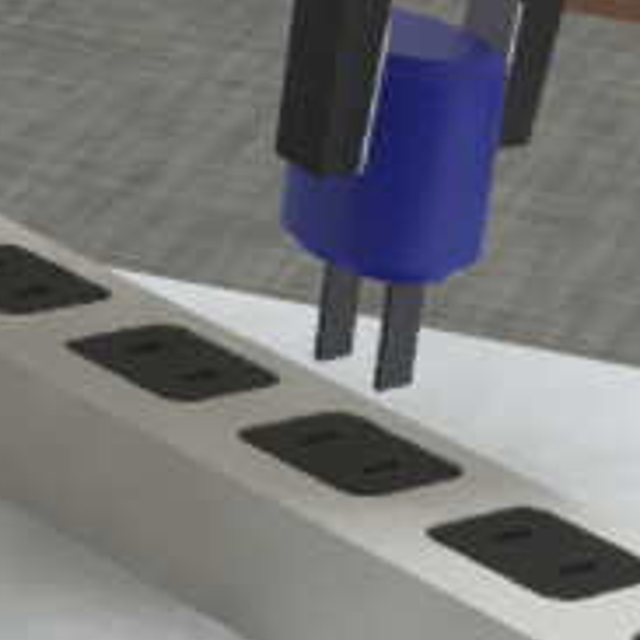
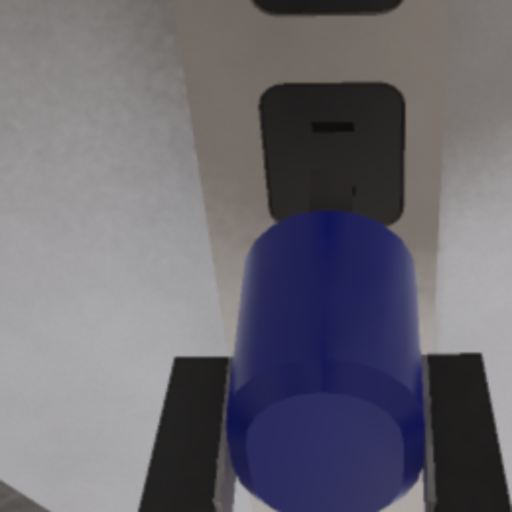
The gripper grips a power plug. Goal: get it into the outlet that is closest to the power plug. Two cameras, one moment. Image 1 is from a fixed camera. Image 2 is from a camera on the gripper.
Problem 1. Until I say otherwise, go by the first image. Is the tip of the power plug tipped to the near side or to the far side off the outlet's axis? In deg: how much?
0 degrees
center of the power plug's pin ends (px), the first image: (361, 373)
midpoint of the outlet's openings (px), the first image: (350, 452)
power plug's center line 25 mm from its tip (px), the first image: (383, 207)
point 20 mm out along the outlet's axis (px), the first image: (367, 322)
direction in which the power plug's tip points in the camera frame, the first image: [-0.10, 0.90, 0.43]
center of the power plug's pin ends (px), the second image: (333, 206)
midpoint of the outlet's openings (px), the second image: (334, 160)
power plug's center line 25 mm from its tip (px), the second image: (330, 317)
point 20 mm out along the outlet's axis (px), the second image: (332, 237)
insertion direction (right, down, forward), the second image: [0.00, -0.71, 0.71]
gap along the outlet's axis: 12 mm
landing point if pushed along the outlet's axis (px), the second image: (334, 160)
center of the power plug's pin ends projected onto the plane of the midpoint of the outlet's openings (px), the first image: (350, 452)
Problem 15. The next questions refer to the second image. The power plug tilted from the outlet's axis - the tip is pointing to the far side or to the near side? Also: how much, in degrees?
0 degrees
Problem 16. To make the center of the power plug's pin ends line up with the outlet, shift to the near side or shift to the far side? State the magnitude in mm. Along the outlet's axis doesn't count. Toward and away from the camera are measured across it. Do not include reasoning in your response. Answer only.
0 mm
